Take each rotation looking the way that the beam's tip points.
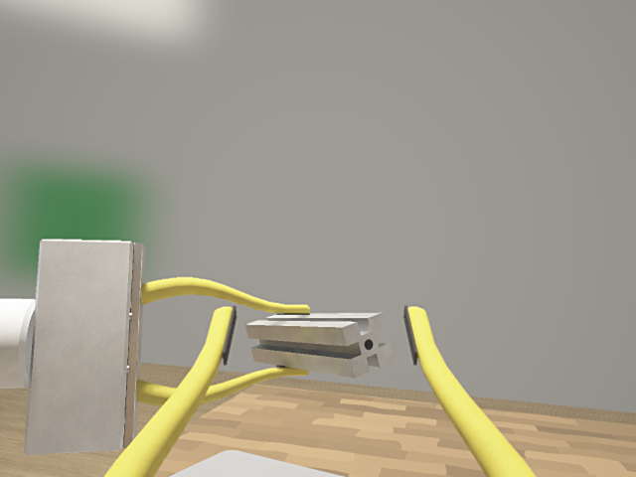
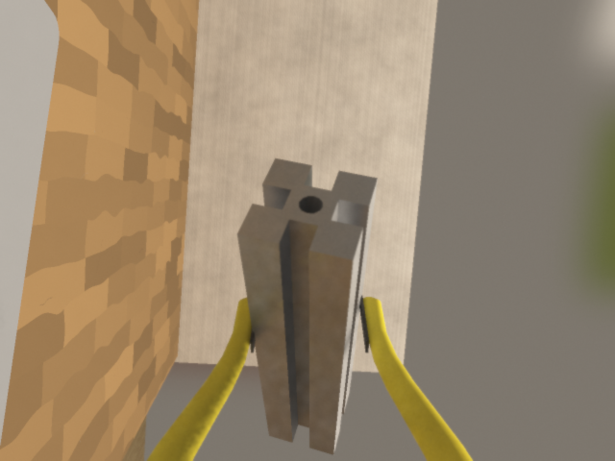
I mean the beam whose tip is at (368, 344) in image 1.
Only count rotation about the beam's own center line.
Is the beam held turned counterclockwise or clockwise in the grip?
Clockwise
